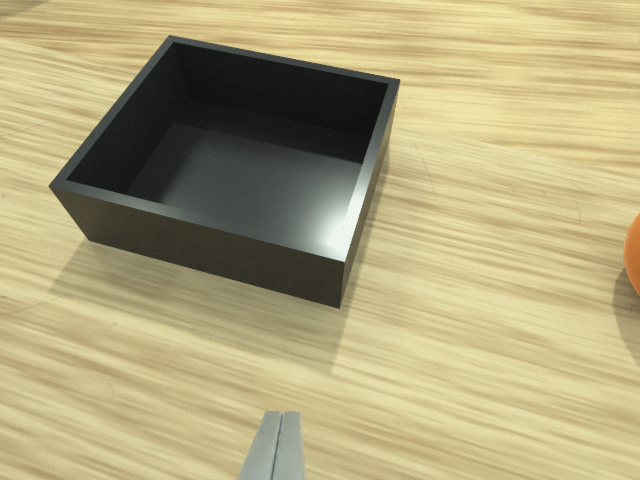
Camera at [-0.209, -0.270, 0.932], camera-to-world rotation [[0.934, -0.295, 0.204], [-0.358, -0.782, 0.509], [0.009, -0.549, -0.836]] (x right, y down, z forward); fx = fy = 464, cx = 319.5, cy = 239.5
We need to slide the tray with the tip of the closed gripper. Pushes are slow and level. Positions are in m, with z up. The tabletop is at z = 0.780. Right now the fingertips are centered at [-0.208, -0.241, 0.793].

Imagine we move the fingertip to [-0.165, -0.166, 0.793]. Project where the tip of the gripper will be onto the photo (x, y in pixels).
[325, 193]

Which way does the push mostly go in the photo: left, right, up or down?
up

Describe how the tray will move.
It slides, and turns counterclockwise by about 25° (seen from above).

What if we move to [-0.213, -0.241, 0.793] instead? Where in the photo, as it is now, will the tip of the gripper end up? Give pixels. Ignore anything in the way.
[265, 435]
